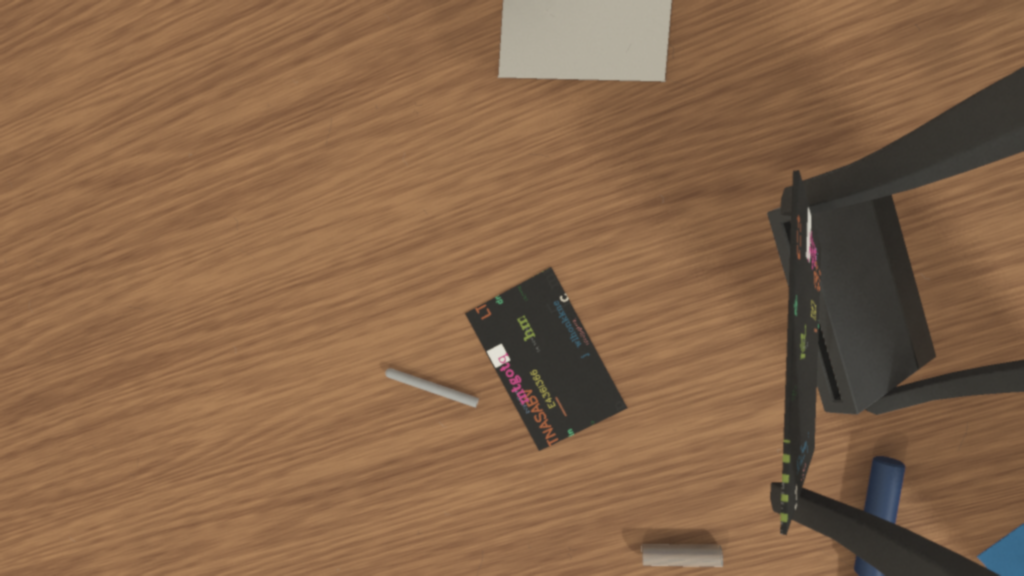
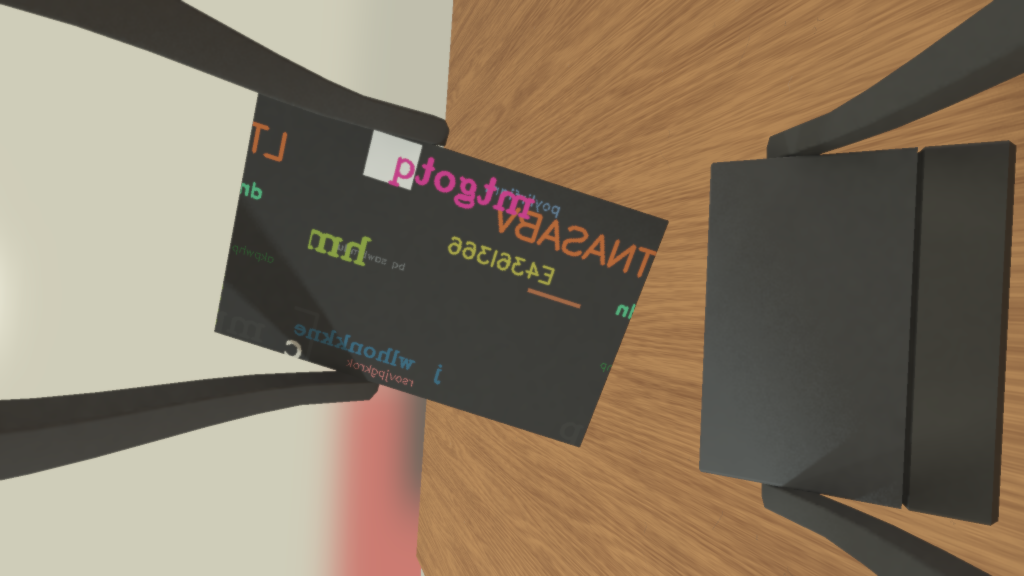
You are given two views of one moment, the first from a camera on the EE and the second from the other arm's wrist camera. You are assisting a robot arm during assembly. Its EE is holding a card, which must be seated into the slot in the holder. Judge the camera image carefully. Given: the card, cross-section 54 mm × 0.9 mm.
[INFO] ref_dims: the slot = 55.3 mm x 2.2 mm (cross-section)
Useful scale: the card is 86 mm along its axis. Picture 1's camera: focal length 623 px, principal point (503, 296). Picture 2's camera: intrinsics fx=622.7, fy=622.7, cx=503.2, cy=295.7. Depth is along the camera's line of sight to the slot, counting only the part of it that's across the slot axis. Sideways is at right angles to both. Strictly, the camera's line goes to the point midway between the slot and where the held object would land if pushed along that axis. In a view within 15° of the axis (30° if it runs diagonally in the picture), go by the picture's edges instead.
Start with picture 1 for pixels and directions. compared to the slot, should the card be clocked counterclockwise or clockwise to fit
counterclockwise

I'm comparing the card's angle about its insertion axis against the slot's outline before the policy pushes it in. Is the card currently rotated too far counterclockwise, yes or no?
No.

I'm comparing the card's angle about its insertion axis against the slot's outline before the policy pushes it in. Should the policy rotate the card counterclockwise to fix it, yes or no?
Yes.

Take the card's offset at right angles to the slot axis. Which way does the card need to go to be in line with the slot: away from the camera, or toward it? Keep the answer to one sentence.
It needs to go away from the camera.

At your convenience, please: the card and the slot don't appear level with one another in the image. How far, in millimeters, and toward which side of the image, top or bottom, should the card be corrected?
Toward the top, 9.0 mm

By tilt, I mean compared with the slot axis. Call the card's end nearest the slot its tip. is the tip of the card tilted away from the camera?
yes

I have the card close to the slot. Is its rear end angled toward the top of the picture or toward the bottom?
Top

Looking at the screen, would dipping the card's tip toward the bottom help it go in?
No
